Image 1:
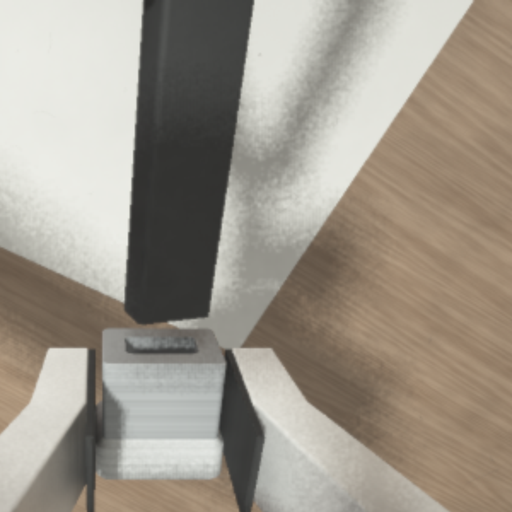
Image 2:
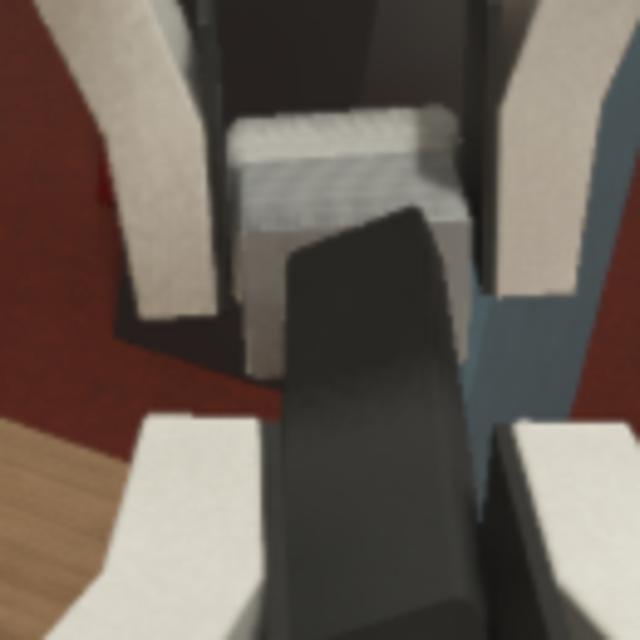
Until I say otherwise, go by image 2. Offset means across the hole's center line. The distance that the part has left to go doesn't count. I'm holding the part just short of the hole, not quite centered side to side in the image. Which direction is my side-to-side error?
Rightward.

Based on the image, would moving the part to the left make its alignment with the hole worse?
No

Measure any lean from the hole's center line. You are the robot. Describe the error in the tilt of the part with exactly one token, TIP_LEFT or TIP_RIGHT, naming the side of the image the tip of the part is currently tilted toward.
TIP_RIGHT

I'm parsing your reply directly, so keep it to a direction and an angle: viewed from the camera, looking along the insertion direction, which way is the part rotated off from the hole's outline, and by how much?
counterclockwise 20°

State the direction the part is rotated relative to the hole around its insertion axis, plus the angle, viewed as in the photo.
counterclockwise, 20°

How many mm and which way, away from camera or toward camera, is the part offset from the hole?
10.7 mm toward the camera.

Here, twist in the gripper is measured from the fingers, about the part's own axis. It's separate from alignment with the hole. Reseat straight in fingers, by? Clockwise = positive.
+25°

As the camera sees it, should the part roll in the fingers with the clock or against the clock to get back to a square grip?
with the clock

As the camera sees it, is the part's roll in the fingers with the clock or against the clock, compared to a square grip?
against the clock

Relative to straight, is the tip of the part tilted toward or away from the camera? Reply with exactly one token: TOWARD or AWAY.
AWAY
